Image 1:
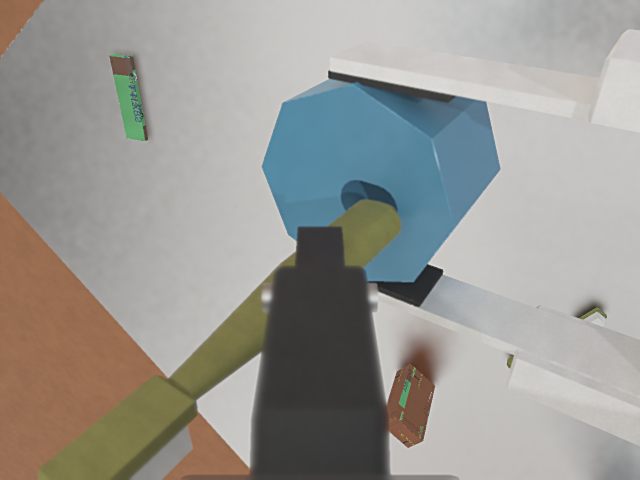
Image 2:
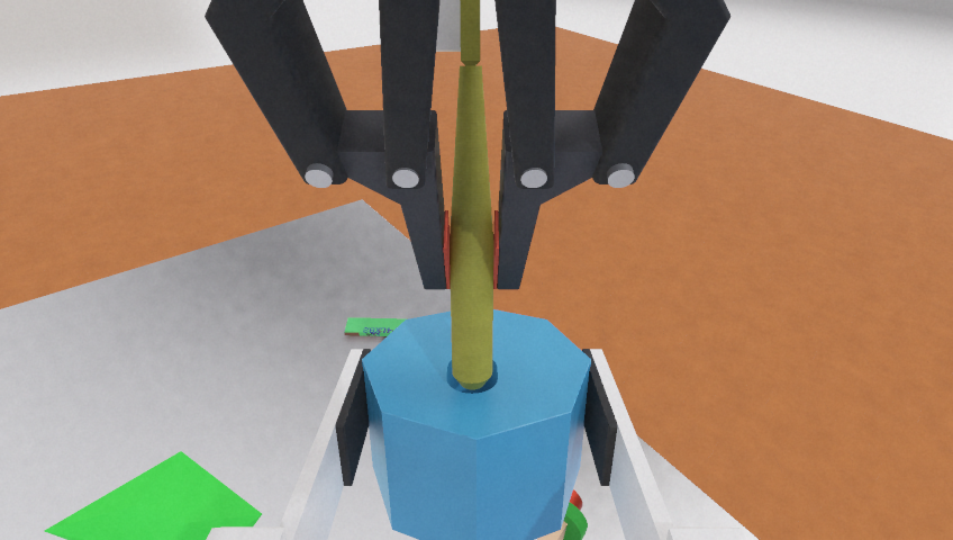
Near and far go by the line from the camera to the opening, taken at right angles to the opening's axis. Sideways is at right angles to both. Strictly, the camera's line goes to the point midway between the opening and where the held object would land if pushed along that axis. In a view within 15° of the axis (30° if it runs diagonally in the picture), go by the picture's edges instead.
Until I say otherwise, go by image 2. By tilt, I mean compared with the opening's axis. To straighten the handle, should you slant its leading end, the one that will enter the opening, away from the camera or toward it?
away
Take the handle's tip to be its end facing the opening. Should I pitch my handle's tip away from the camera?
Yes.
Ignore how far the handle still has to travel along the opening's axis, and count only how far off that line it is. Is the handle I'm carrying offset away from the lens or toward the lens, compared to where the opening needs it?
It's offset toward the lens.
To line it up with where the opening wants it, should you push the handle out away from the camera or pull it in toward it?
Push out
